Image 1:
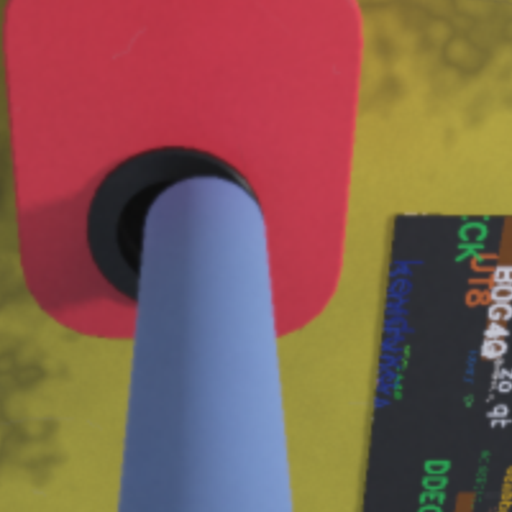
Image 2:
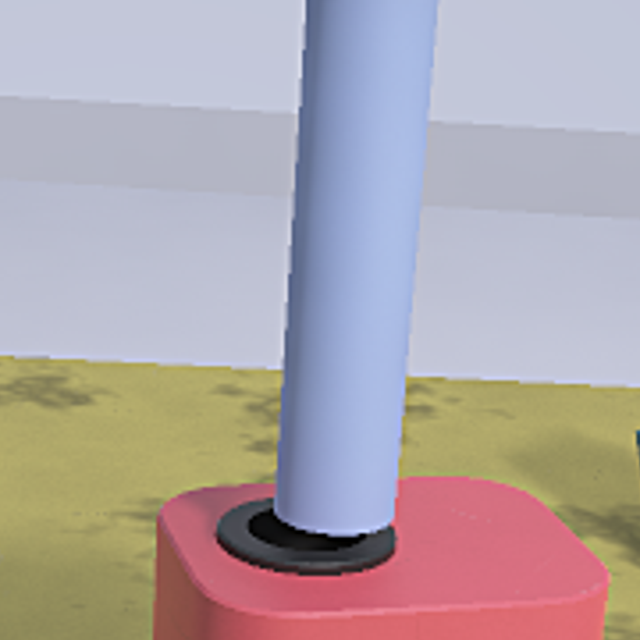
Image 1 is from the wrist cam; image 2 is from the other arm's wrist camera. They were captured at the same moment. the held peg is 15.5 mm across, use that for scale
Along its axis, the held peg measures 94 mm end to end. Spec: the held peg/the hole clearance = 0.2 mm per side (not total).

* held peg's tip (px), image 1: [204, 233]
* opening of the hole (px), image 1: [175, 235]
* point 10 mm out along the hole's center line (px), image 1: [173, 271]
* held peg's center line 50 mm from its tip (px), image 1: [204, 474]
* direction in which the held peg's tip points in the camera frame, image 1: [0.00, -0.56, 0.83]
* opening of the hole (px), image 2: [306, 528]
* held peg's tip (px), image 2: [333, 511]
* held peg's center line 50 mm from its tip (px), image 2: [362, 125]
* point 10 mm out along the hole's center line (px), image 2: [311, 456]
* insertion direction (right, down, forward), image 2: [-0.03, 0.92, 0.38]
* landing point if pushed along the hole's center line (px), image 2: [331, 538]
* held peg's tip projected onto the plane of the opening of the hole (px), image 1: [204, 220]
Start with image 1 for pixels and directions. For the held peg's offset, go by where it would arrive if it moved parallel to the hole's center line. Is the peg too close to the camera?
Yes.
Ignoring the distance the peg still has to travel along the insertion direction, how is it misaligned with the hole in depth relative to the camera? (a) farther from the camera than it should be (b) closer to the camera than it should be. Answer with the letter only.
b
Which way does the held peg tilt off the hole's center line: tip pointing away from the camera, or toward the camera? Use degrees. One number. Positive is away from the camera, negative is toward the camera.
0.0
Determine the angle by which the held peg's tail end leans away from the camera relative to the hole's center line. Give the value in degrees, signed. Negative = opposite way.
0.0
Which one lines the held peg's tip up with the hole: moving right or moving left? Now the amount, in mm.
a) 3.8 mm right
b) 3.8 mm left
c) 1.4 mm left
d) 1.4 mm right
b
